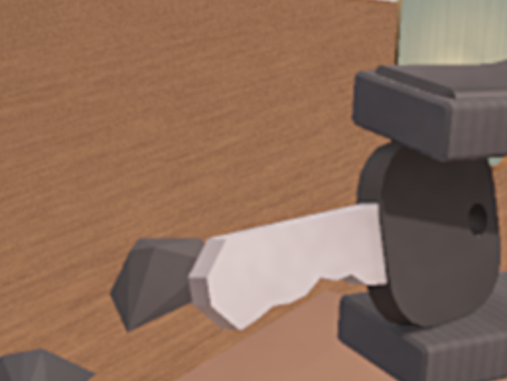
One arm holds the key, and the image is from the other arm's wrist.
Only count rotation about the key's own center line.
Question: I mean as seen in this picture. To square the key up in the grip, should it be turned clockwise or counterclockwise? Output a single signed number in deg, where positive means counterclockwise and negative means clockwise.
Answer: -15
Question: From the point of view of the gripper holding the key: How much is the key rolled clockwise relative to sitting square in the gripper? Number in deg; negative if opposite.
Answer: +15
